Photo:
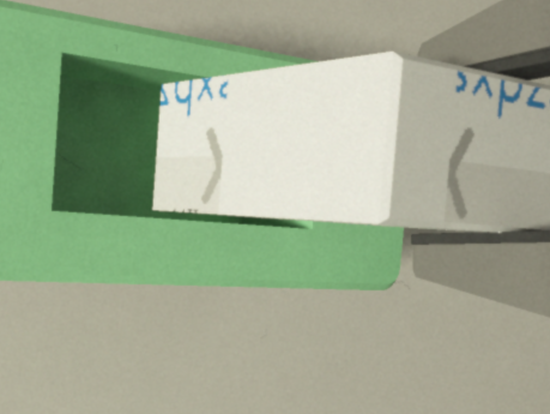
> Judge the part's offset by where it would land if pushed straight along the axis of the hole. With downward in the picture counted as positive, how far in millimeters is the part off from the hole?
+2.8 mm
